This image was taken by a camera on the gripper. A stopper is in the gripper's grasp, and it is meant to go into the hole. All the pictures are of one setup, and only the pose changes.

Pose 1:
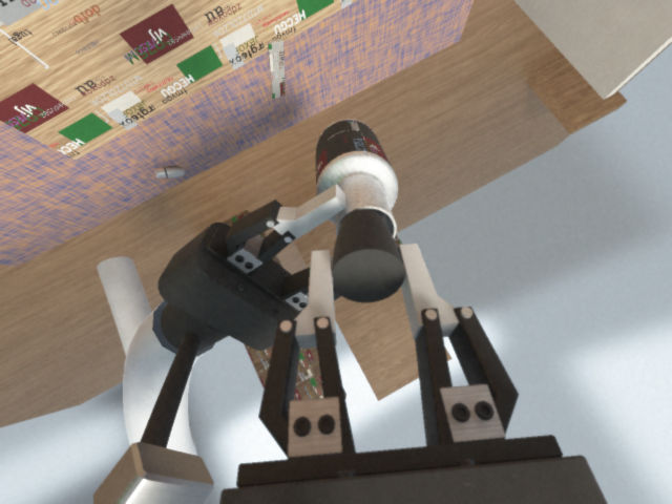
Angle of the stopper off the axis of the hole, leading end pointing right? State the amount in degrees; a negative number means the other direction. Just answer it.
+3.4

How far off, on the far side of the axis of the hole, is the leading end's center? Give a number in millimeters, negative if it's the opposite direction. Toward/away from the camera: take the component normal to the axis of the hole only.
-4.0
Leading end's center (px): [362, 229]

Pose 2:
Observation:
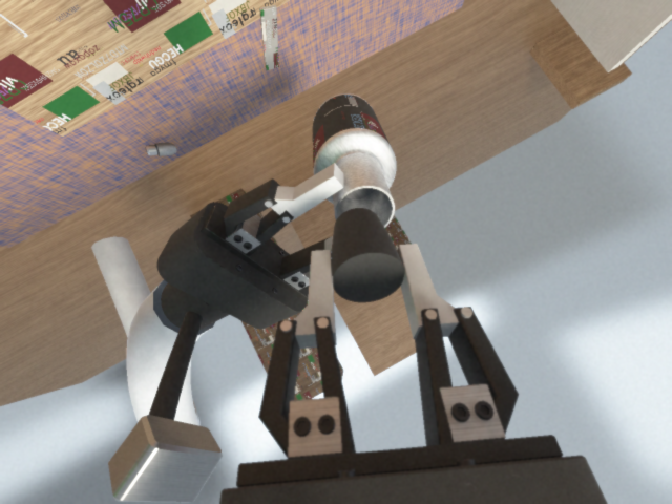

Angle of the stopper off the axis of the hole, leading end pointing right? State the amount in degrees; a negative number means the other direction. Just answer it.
-0.9

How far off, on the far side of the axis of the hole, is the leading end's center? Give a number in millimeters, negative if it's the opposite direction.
+2.0
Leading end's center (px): [357, 227]

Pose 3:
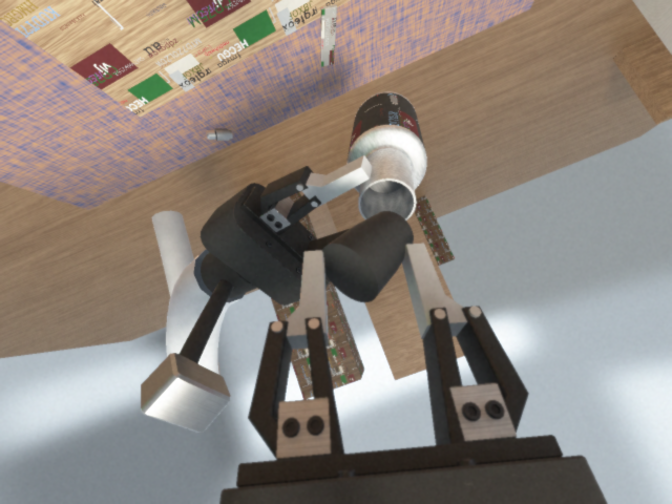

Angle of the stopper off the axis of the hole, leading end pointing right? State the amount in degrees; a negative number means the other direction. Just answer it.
+32.3

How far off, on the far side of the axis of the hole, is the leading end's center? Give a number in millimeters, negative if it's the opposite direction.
+1.2
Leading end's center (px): [392, 232]

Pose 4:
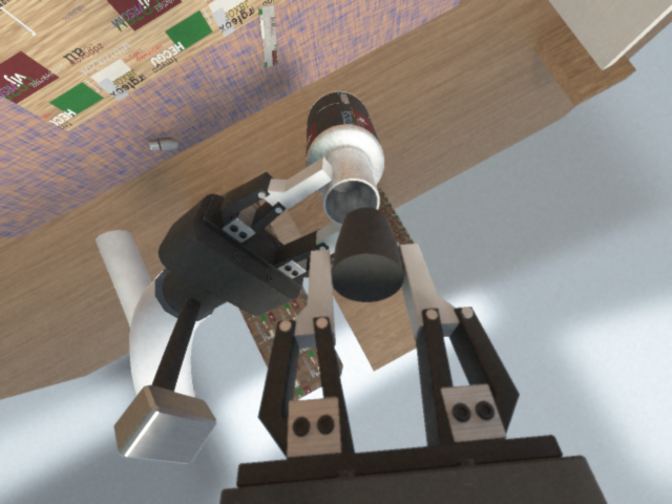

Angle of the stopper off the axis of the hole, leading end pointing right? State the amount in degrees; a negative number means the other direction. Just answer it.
+6.6
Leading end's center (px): [365, 226]

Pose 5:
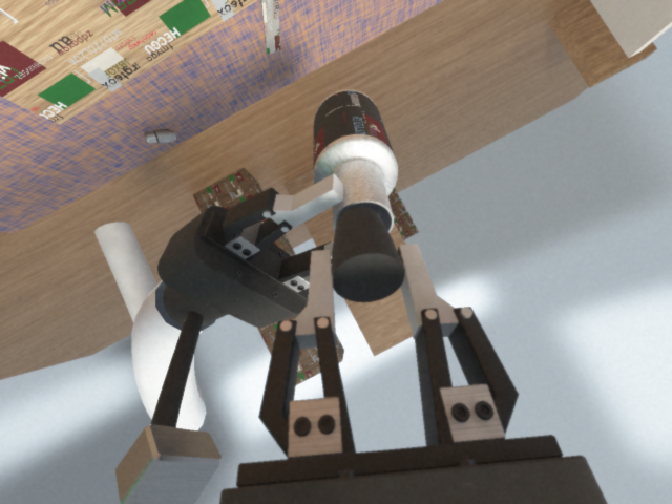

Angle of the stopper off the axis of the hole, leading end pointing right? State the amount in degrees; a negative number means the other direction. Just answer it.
-1.3

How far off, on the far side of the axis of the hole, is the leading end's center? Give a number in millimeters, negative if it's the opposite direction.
-2.1
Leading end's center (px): [358, 227]

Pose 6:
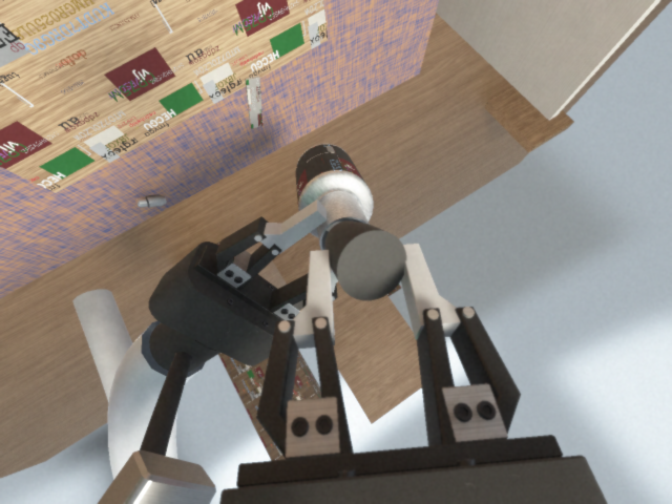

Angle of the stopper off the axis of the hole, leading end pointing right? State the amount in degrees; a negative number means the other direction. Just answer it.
-11.6

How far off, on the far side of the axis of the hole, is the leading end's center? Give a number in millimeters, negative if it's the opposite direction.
-8.5
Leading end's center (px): [346, 243]

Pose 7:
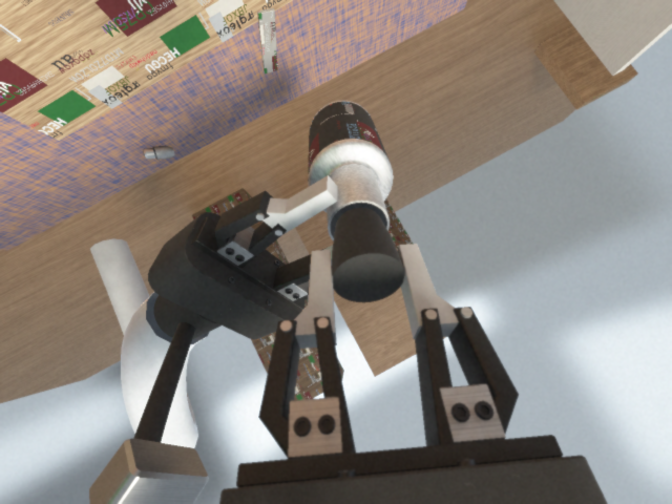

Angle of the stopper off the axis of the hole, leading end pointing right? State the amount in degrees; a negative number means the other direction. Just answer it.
0.0

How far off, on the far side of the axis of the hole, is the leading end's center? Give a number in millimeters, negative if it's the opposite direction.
0.0
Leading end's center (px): [358, 227]

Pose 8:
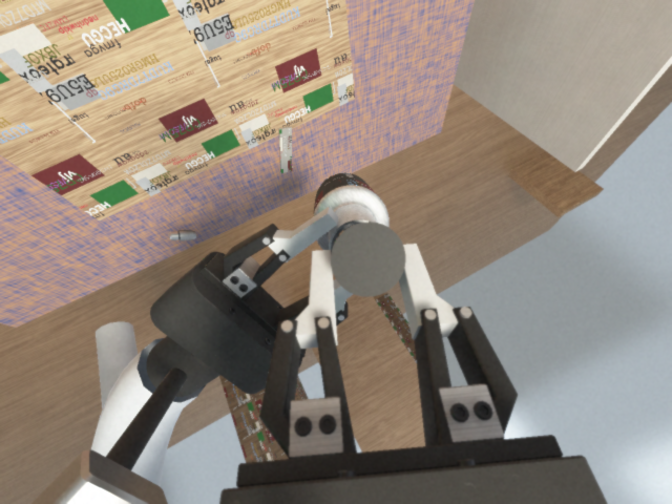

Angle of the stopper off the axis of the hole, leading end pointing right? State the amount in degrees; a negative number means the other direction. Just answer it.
-4.3

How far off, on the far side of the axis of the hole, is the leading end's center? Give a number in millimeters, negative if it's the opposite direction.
0.0
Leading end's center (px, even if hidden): [358, 250]
